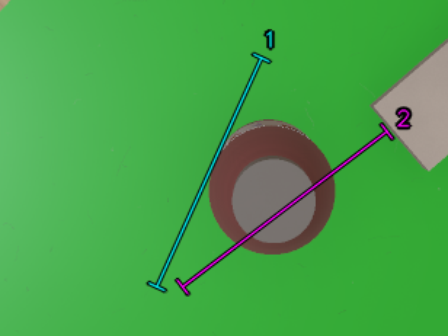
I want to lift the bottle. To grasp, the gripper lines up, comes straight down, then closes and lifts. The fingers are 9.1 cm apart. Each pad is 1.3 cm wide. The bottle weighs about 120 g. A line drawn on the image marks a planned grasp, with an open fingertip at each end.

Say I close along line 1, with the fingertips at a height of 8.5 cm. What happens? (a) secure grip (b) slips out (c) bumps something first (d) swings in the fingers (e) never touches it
b
